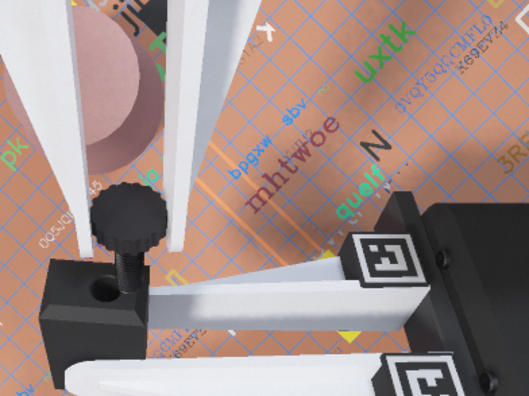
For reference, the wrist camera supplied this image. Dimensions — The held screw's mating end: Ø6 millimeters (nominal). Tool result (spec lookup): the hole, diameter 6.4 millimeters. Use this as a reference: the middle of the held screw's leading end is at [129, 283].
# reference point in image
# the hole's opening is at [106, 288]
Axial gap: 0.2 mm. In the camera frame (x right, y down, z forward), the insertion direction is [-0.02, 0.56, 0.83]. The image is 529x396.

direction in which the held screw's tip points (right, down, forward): [-0.02, 0.56, 0.83]
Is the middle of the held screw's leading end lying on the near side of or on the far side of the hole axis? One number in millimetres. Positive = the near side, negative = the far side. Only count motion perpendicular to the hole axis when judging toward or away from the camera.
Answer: -0.9
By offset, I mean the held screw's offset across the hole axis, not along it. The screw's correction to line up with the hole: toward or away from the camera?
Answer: Toward
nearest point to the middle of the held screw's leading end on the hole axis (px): [106, 287]
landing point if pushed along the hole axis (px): [129, 283]
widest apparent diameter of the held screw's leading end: 27 px
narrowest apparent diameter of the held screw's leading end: 22 px
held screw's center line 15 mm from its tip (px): [129, 238]
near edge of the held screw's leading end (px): [130, 294]
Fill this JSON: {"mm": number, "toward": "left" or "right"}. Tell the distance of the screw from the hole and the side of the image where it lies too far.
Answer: {"mm": 4.9, "toward": "right"}
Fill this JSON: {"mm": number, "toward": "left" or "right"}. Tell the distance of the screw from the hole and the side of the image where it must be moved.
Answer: {"mm": 4.9, "toward": "left"}
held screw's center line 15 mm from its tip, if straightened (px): [129, 238]
